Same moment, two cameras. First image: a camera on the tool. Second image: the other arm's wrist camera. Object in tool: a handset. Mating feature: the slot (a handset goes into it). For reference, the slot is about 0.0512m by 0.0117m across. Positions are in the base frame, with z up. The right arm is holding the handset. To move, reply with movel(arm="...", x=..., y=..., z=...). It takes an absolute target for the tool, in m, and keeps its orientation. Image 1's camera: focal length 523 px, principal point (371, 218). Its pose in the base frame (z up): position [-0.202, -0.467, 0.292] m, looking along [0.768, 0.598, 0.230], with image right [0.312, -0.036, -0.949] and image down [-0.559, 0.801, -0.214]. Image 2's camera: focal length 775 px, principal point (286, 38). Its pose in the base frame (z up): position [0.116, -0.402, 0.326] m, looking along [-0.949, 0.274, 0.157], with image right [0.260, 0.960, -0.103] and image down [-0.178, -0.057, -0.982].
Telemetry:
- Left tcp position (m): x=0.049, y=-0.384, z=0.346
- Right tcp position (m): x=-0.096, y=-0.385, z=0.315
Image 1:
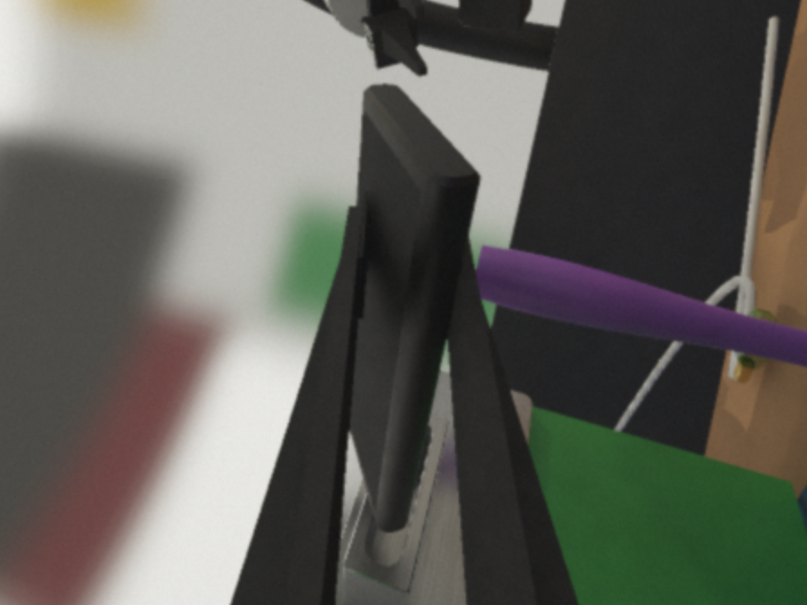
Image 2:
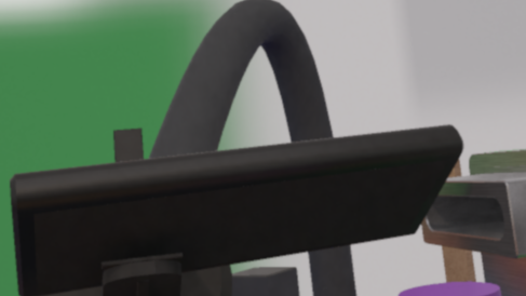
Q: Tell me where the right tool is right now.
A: x=-0.096, y=-0.385, z=0.315
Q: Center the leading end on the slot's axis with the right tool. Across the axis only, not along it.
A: movel(arm="right", x=-0.097, y=-0.385, z=0.304)
